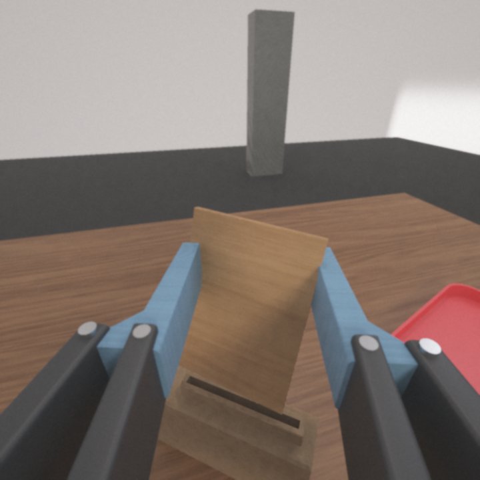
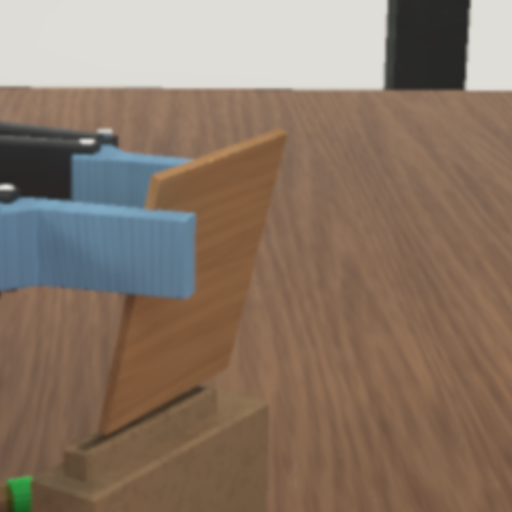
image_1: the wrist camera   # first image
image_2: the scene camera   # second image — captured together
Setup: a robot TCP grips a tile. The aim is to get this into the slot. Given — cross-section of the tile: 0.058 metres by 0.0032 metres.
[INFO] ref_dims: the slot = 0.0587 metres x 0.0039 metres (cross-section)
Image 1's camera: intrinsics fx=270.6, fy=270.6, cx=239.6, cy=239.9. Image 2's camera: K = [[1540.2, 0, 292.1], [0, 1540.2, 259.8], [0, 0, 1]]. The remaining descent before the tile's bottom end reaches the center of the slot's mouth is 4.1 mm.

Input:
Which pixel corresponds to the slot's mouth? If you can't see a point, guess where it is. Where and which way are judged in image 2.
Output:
[144, 417]
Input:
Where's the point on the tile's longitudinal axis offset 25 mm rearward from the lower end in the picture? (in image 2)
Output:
[181, 329]
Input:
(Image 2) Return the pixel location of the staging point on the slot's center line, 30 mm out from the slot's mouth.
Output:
[143, 323]
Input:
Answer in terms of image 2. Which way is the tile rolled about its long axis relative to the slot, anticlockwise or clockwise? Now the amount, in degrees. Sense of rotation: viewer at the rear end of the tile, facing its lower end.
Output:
2° clockwise
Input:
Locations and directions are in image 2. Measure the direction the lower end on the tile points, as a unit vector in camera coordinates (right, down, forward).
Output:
[-0.23, 0.85, 0.48]
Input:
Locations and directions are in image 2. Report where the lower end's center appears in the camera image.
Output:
[165, 397]
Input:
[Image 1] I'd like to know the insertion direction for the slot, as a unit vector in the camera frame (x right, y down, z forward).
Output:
[0.00, 0.86, 0.50]
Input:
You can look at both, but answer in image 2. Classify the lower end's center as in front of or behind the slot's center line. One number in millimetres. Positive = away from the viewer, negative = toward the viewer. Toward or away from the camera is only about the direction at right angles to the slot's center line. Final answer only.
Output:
+4.9
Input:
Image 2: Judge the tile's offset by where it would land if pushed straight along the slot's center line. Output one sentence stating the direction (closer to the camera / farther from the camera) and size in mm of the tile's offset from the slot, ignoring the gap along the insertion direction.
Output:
The tile is 4.9 mm farther from the camera.
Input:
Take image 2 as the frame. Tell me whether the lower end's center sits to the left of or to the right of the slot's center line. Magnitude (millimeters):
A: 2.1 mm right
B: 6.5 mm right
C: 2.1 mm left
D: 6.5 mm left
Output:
B
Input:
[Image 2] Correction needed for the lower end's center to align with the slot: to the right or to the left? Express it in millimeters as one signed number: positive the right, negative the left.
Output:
-6.5
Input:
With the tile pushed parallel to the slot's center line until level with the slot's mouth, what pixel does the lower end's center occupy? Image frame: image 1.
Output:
[226, 390]
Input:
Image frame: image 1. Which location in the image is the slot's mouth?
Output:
[239, 400]
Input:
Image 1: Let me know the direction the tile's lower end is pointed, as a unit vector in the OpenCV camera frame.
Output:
[-0.16, 0.95, 0.28]
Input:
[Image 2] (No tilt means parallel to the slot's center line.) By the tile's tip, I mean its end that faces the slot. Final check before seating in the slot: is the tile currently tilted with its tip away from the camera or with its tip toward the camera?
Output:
It is tilted with its tip 13° away from the camera.
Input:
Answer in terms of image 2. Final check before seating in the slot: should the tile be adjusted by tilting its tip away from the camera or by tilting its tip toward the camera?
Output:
It should be adjusted by tilting its tip 13° toward the camera.
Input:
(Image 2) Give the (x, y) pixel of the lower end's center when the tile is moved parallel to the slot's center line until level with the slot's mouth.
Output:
[165, 410]
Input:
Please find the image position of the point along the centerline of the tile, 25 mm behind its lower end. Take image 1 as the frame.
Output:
[234, 343]
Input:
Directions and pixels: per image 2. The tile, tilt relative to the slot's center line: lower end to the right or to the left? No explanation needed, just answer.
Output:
Left
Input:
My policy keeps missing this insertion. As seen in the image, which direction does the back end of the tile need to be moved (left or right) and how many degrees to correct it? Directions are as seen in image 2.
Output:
Left, 11 degrees
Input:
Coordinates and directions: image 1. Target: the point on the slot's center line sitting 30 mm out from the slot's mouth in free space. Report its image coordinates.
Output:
[239, 360]
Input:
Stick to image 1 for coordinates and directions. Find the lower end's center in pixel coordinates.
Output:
[226, 385]
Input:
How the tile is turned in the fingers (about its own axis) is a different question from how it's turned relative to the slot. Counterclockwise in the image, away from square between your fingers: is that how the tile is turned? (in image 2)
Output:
No
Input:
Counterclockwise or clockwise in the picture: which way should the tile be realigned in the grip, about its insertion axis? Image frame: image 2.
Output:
counterclockwise
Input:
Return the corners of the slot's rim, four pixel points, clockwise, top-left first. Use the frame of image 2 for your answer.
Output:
[75, 448], [196, 386], [206, 388], [85, 451]
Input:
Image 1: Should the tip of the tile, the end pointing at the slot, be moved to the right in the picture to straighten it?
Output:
Yes
